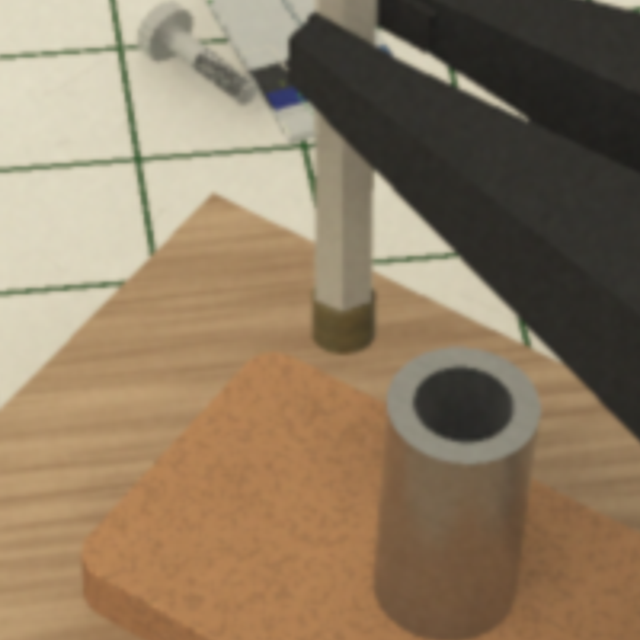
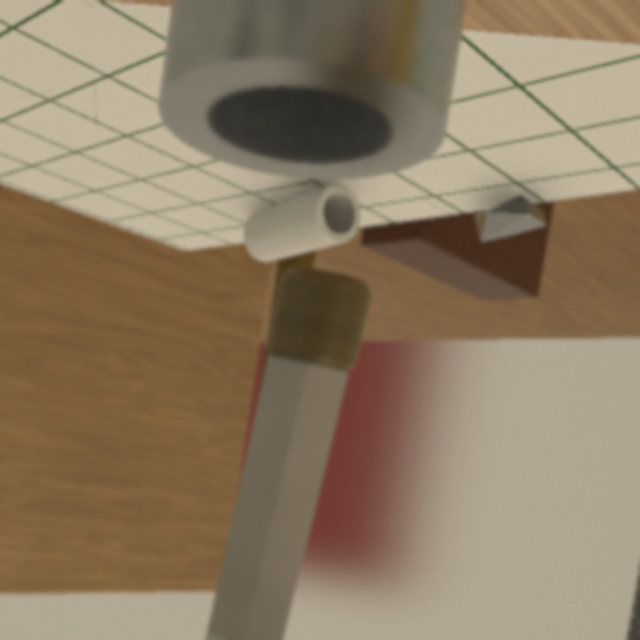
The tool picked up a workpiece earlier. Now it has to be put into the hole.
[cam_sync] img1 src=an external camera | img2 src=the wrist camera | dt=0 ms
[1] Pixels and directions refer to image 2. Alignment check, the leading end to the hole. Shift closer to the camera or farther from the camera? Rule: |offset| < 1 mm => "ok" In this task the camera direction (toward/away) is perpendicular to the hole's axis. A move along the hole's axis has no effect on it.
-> Closer
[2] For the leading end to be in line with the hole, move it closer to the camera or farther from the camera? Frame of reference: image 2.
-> Closer
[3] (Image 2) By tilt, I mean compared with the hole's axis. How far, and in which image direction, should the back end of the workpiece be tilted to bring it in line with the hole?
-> 5° to the right
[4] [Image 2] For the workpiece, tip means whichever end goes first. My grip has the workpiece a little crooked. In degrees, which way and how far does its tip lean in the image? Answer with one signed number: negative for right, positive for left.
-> -5°
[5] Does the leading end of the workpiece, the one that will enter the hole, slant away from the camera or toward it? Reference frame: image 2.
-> toward
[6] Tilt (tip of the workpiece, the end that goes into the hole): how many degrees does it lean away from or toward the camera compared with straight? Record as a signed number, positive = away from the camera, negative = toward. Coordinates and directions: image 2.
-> -6°
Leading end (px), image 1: (343, 337)
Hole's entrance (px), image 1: (463, 404)
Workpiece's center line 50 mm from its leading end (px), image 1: (344, 92)
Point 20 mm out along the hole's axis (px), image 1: (472, 321)
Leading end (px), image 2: (328, 276)
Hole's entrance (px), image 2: (298, 128)
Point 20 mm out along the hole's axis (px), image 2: (265, 352)
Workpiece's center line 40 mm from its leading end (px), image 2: (251, 604)
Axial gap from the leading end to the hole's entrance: 7.8 mm
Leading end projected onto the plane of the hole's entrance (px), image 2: (339, 207)
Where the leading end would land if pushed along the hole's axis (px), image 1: (341, 369)
